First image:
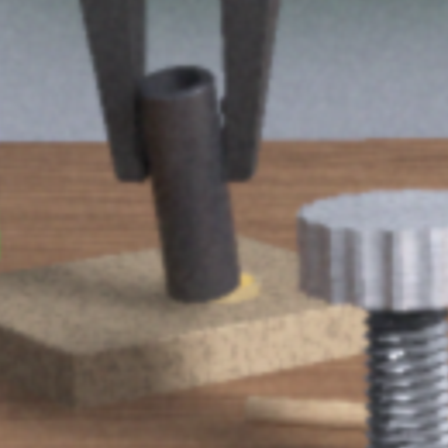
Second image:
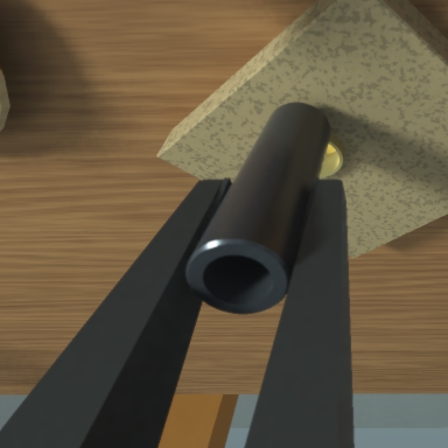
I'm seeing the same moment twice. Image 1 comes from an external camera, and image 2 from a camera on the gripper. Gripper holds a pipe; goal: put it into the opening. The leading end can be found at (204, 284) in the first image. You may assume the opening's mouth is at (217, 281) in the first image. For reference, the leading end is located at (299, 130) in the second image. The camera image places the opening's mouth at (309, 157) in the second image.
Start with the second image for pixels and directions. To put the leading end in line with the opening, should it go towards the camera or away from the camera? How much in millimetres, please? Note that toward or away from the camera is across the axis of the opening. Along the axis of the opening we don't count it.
away, 16 mm

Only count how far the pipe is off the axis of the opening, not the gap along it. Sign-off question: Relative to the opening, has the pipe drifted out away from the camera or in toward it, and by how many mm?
In toward the camera, 16 mm

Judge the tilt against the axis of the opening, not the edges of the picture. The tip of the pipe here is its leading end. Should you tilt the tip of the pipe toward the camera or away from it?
toward

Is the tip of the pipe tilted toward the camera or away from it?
away

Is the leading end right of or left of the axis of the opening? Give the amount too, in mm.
left, 6 mm

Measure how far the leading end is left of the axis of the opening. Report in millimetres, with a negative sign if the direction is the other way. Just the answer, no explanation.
6

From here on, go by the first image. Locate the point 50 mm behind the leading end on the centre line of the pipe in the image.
(180, 116)

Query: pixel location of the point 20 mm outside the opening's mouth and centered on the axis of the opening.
(215, 210)

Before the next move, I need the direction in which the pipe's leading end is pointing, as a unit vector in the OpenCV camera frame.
[0.09, 0.94, 0.32]

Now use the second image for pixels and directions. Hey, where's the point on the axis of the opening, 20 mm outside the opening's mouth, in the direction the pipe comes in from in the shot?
(296, 205)

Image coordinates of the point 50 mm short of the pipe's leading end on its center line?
(253, 242)

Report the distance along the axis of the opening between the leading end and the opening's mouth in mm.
3 mm

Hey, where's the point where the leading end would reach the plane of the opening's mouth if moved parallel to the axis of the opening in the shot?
(301, 123)

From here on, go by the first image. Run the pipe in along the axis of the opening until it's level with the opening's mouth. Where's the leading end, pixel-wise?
(204, 295)

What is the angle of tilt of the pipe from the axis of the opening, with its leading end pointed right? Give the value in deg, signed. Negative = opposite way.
6

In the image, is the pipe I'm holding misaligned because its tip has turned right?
Yes
